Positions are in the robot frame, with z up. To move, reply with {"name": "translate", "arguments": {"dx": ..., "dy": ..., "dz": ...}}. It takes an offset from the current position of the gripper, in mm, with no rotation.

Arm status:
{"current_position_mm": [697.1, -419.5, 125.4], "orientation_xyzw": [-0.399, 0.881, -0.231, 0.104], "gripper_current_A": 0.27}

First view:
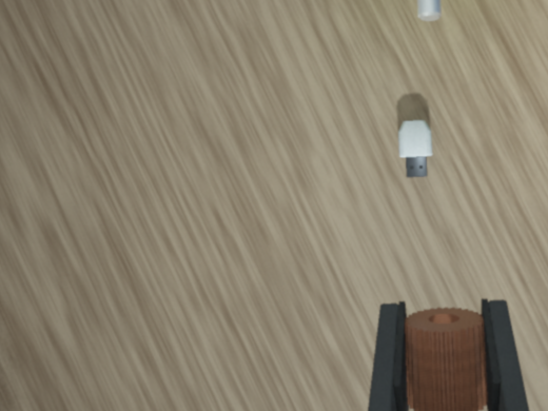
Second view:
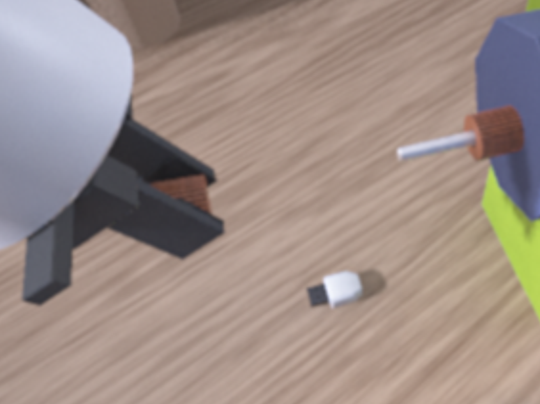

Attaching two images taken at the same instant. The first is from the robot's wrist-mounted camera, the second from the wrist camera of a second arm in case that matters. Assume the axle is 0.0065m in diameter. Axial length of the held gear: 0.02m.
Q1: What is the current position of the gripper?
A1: [697.1, -419.5, 125.4]
